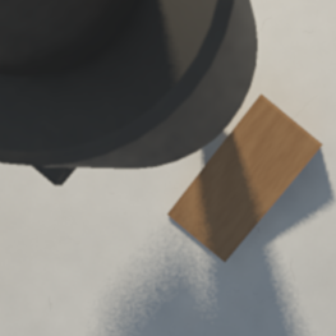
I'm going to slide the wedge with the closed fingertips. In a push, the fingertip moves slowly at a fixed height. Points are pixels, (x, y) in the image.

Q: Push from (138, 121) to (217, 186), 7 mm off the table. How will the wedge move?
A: It slides, and turns counterclockwise by about 20° (seen from above).
